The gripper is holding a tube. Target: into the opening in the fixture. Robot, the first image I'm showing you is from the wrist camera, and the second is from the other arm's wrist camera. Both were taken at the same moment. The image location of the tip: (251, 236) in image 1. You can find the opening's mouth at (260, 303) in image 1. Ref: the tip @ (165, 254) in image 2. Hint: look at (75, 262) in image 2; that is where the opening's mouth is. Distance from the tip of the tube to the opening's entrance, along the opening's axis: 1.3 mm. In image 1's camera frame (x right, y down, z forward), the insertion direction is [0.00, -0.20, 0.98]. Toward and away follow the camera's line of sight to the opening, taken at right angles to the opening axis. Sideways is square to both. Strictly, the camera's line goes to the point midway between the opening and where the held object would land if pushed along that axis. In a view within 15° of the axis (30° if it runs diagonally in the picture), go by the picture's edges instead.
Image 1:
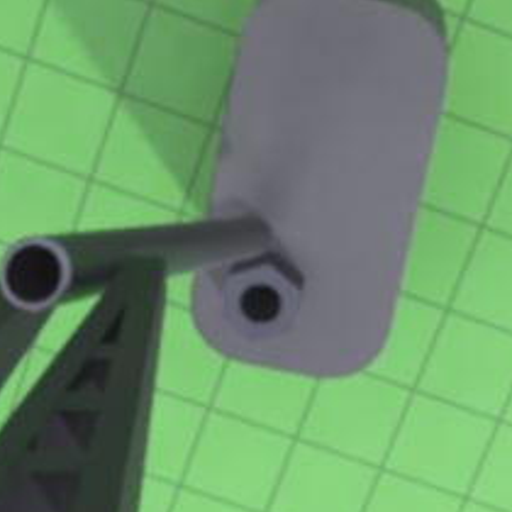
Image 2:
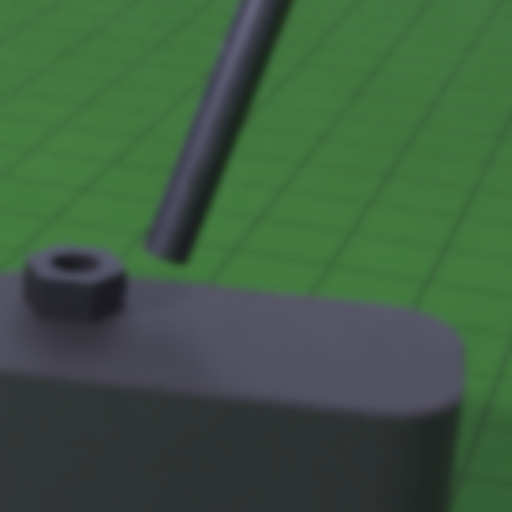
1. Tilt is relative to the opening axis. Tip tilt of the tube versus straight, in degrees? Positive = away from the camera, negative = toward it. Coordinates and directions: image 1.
+15°
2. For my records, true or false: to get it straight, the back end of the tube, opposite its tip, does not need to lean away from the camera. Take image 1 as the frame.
False
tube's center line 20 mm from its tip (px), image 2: (213, 133)
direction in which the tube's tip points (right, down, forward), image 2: [-0.35, 0.89, 0.29]
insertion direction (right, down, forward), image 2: [-0.05, 0.92, 0.38]
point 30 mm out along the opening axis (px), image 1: (234, 378)
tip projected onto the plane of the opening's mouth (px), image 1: (252, 233)
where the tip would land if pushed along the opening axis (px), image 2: (164, 262)
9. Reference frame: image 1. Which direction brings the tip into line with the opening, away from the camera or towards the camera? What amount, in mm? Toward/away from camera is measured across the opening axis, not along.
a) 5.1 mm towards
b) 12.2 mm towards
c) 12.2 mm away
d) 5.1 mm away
c
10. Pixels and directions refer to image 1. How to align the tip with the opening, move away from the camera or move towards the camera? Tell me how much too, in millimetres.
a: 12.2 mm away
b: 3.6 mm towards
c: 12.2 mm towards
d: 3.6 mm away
a
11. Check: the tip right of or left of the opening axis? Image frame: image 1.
left
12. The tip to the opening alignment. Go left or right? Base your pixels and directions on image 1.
right
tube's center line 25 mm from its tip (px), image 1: (218, 242)
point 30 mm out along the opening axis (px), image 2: (84, 71)
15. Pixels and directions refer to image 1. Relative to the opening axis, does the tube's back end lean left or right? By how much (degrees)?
10 deg left
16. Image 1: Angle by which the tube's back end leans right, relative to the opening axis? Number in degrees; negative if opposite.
-10
